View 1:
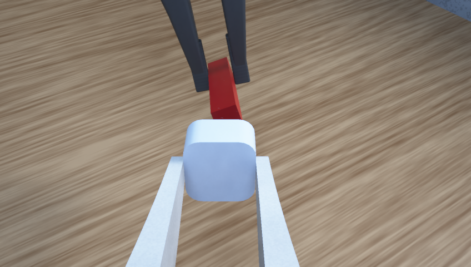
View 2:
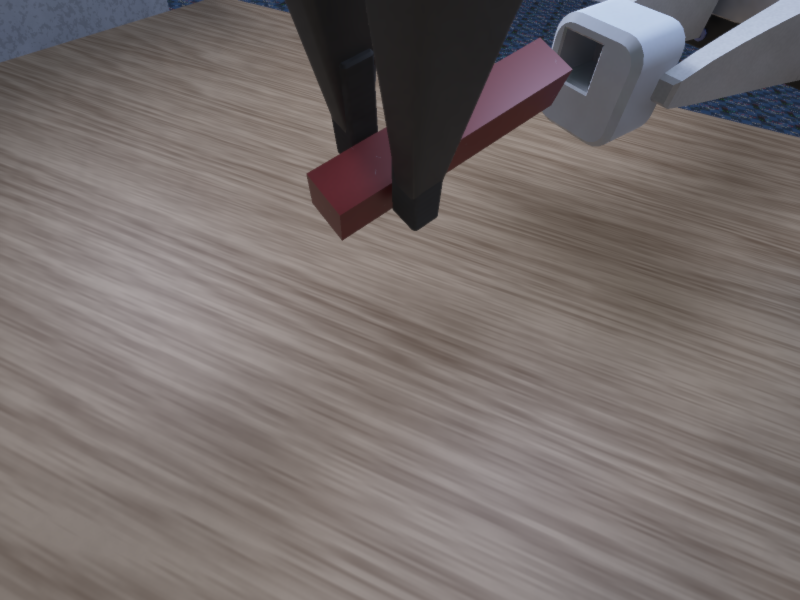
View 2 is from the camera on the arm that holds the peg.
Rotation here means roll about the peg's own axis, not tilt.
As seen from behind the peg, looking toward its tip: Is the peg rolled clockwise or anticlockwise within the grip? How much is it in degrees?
8.4° clockwise
